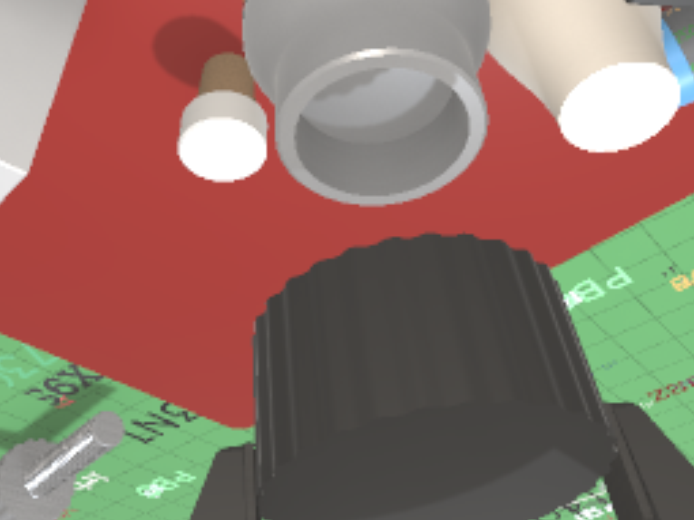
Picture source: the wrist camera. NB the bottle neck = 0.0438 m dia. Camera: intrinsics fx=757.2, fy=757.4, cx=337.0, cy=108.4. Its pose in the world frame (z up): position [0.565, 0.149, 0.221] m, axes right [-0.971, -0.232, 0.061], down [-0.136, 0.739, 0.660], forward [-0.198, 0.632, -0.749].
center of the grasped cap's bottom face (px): (407, 329)
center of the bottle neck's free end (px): (382, 136)
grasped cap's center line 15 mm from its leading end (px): (425, 421)
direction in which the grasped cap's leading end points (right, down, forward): [-0.11, -0.68, 0.73]
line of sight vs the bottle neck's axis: 44 degrees
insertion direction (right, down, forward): [-0.06, -0.66, 0.75]
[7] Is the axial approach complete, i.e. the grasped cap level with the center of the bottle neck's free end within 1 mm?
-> no
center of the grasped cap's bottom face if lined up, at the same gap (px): (411, 329)
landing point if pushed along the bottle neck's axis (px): (379, 137)
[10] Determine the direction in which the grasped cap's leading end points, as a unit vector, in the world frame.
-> [0.05, -0.02, -1.00]
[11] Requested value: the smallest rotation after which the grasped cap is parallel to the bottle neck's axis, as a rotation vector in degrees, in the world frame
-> [1, 3, 0]
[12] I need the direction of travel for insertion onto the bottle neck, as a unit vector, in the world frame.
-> [0.00, 0.00, -1.00]
